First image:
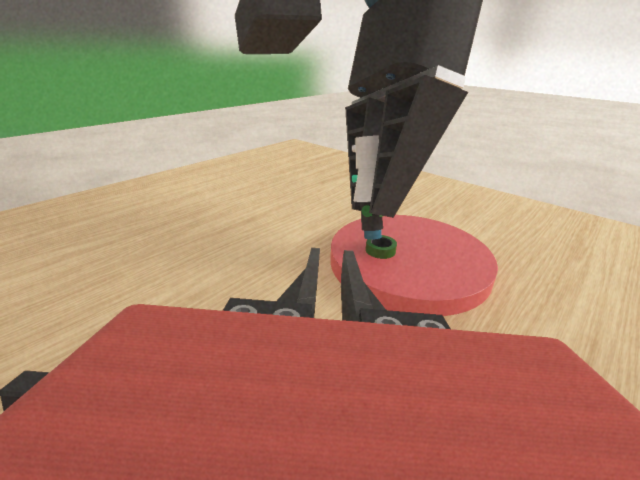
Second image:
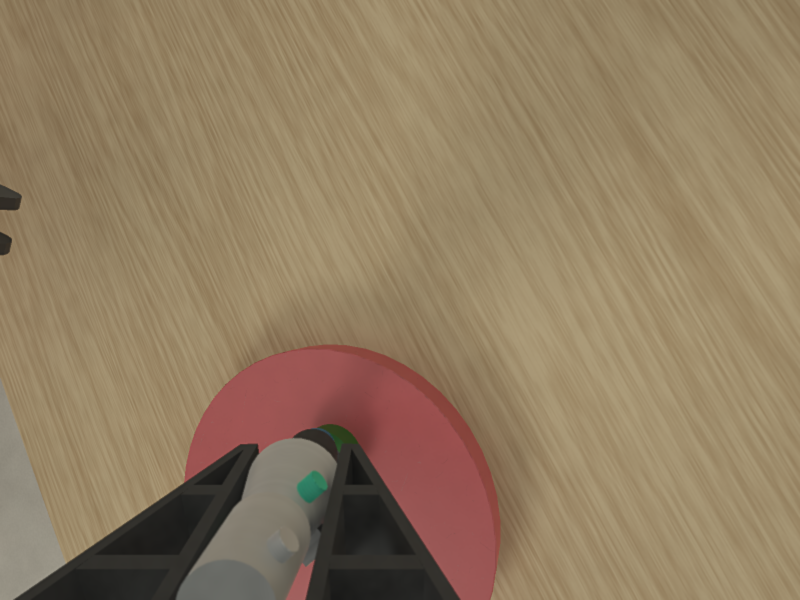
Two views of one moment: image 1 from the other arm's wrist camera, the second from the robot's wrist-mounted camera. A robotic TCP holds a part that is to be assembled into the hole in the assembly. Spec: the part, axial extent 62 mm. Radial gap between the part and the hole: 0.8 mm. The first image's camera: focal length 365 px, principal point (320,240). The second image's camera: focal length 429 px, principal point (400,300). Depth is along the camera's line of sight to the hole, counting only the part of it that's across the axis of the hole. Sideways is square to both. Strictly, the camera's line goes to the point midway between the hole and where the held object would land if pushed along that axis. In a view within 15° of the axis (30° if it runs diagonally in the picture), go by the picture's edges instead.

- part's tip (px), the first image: (372,237)
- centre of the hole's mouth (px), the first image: (381,242)
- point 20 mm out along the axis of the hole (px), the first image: (385,214)
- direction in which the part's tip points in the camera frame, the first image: [0.09, 0.97, 0.21]
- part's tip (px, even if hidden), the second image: (316,446)
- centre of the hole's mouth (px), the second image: (322,464)
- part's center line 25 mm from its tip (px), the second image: (293,487)
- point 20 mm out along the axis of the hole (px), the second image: (282,495)
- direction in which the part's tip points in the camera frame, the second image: [0.00, -0.01, 1.00]
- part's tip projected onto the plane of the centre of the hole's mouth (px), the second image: (323,442)
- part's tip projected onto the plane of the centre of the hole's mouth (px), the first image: (372,243)
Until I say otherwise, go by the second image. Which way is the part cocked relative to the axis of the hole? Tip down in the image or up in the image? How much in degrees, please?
11° up
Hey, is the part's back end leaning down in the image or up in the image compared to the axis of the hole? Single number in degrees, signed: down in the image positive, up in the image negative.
11
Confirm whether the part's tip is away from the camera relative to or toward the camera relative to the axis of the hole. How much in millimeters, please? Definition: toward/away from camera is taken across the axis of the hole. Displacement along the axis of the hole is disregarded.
4.4 mm toward
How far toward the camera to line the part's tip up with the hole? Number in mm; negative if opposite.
-4.4
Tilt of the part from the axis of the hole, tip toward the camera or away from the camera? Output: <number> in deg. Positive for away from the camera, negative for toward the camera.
15
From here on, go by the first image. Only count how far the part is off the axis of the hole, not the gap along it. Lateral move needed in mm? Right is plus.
5.8 mm
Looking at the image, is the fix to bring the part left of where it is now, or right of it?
The fix is to bring it right.
